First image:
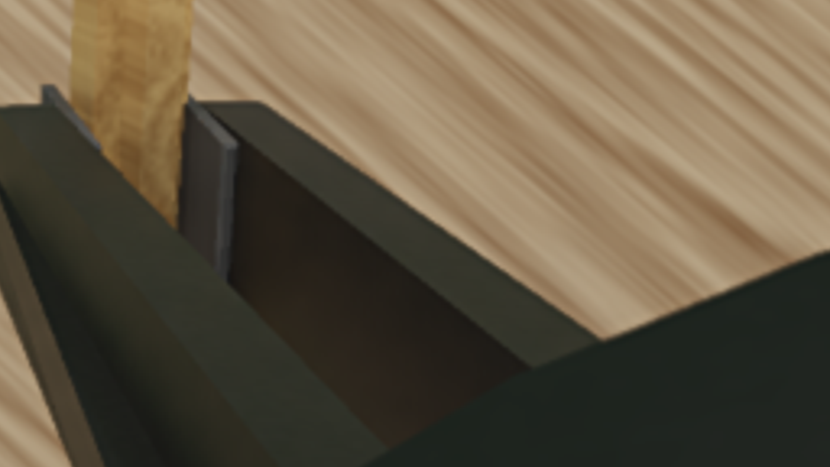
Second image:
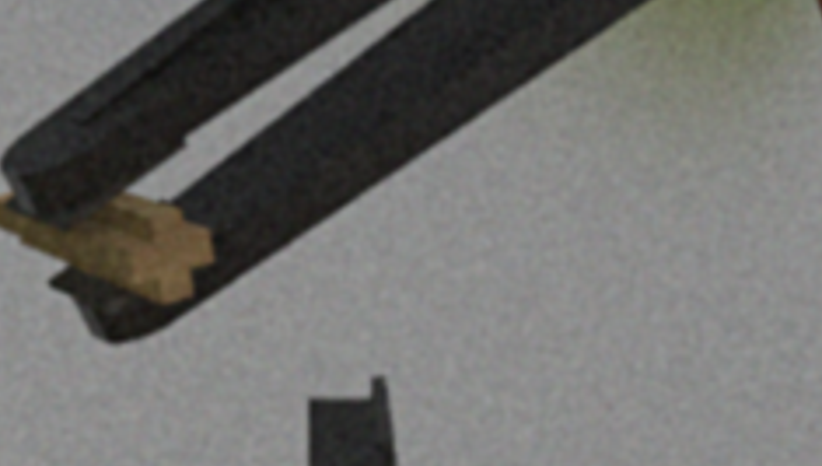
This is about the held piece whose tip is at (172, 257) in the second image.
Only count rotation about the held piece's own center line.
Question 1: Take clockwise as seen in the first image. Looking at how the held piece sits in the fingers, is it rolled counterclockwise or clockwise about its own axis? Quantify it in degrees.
Counterclockwise, 20°

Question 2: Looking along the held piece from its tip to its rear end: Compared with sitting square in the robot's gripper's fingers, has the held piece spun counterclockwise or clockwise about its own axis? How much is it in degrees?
Clockwise, 20°

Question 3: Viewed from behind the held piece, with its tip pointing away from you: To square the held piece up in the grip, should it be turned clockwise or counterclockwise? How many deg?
Clockwise, 20°

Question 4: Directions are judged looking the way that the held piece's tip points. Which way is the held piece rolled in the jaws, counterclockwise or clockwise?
Counterclockwise
